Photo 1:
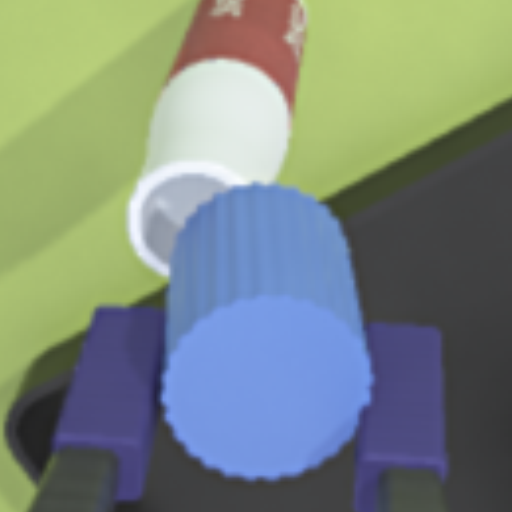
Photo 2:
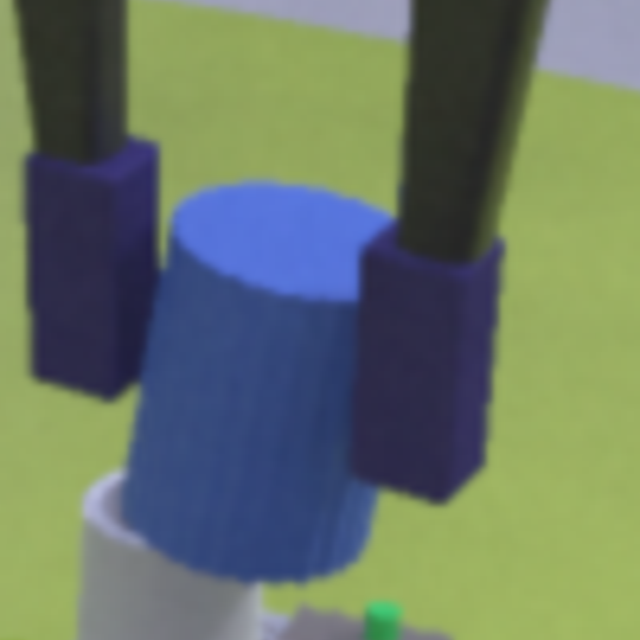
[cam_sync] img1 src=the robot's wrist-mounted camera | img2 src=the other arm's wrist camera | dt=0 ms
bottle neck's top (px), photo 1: [194, 223]
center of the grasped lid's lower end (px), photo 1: [259, 263]
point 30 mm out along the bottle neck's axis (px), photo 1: [161, 340]
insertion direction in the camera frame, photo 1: [-0.01, -0.27, 0.96]
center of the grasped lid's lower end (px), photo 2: [244, 516]
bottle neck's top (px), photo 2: [176, 504]
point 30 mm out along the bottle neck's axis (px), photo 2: [198, 226]
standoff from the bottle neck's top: 3.3 mm
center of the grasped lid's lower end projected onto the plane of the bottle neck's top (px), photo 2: [241, 545]
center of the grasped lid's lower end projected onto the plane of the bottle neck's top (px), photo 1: [261, 251]

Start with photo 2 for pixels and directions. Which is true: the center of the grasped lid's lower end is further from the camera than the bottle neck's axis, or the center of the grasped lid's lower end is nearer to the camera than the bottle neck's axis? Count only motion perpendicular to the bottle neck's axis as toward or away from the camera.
nearer

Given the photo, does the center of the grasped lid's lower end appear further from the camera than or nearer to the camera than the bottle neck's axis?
nearer

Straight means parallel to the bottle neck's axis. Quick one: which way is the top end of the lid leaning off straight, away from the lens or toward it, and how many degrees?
Toward the lens, 3°

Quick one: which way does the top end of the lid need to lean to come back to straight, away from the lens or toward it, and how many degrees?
Away from the lens, 3°

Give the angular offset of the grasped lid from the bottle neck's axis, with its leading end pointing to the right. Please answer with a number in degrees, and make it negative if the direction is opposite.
-6

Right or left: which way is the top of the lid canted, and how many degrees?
Right, 6 degrees

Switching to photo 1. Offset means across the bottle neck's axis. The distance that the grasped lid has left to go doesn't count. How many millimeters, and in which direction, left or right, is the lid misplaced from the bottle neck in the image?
10.0 mm, right

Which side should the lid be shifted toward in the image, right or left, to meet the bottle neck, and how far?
Left, 10.0 mm
